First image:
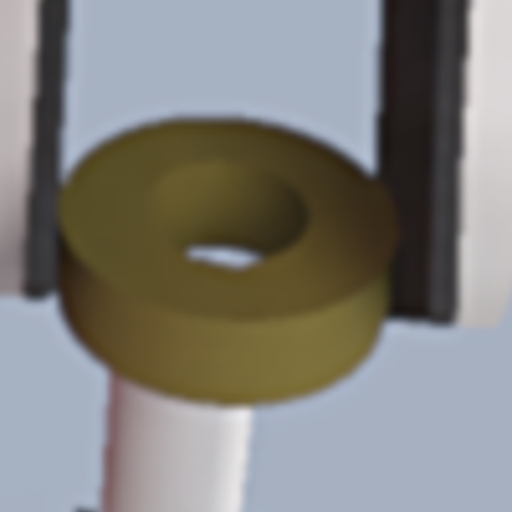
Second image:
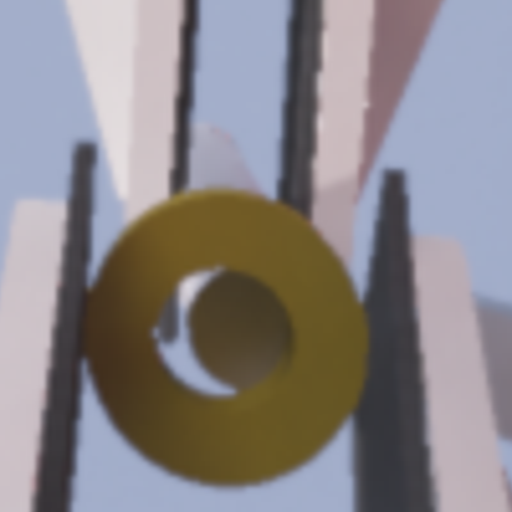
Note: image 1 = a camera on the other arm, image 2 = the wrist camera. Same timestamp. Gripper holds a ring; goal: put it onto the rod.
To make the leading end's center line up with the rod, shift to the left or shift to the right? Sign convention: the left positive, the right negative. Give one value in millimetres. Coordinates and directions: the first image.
1.4

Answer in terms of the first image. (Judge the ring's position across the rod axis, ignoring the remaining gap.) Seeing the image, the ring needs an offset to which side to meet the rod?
The left
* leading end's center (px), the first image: (218, 300)
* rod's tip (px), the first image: (186, 300)
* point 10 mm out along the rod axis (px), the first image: (202, 126)
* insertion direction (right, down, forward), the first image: [0.01, 0.84, 0.55]
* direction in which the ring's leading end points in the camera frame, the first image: [0.01, 0.84, 0.55]
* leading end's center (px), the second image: (221, 325)
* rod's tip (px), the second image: (247, 328)
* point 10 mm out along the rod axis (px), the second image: (256, 357)
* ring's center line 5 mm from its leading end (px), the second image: (225, 339)
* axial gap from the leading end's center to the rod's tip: 0.2 mm
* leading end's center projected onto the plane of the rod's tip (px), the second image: (221, 325)
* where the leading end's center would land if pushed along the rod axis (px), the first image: (218, 303)
